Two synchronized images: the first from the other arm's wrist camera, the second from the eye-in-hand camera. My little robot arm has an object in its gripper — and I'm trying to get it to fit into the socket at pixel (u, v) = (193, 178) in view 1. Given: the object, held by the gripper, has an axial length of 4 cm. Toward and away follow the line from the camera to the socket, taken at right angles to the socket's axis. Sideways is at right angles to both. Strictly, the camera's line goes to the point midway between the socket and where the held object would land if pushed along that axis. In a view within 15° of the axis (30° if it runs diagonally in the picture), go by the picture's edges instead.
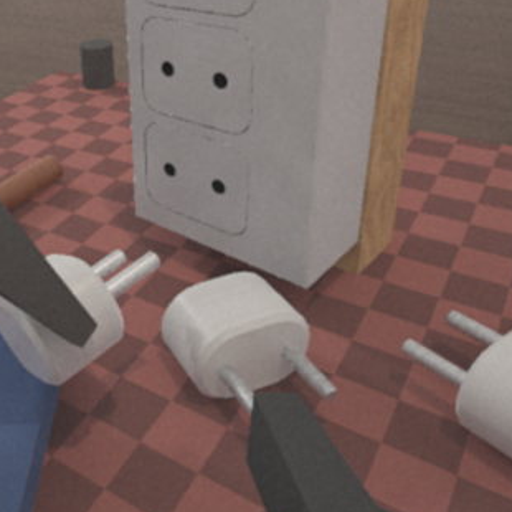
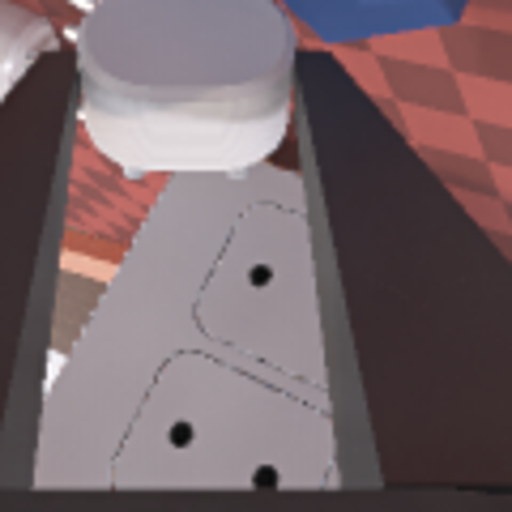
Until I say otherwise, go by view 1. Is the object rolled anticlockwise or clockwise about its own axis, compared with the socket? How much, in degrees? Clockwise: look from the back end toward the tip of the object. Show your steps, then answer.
Across its tip, its midline runs from [134, 249] to [142, 263]
Matched to the socket, that would run from [137, 250] to [139, 262]
So it's rolled about 30° anticlockwise
Answer: Anticlockwise, 30 degrees
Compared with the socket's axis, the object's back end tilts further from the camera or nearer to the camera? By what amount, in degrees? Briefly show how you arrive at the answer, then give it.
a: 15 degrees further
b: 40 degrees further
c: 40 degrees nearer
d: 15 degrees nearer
Tip at [138, 256]
30 mm back along its center line: [49, 319]
If it were straight, that would be at [58, 312]
The difference has a component of 15.4 px further from the camera
At about 1.94 px/mm, that's 15.4 / 1.94 = 7.9 mm
Its back end leans asin(7.9 / 30) = 15° that way, so its tip points nearer to the camera
Answer: a
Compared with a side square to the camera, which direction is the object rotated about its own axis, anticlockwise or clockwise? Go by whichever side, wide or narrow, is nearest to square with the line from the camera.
Clockwise
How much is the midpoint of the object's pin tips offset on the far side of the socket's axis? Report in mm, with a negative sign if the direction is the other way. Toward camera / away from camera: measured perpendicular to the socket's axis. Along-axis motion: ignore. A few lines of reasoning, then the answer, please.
View 1: tip at [138, 256], socket at [193, 178]
View 2: tip at [186, 171], socket at [300, 292]
Let g be the gap along the axis, d the offset away from view 1's camera, and s the offset downward in view 1
s ≈ 10.1 mm
In view 1 it looks 23.9 mm out along the axis: 0.71 g + 0.71 d - 0.02 s = 23.9
In view 2 it looks -9.9 mm across the axis (right is positive): 1.0 d + 0.07 s = -9.9
Solving: g = 44.6 mm, d = -10.6 mm
Answer: -10.6
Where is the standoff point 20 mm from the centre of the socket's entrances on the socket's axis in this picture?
[153, 203]
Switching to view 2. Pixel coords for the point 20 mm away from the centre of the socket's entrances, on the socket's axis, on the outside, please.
[282, 253]
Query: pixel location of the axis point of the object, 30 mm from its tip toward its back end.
[186, 70]
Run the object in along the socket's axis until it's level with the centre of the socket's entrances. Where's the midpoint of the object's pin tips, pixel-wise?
[238, 267]
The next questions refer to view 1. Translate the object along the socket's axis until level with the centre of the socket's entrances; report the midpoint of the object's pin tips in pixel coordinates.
[232, 190]
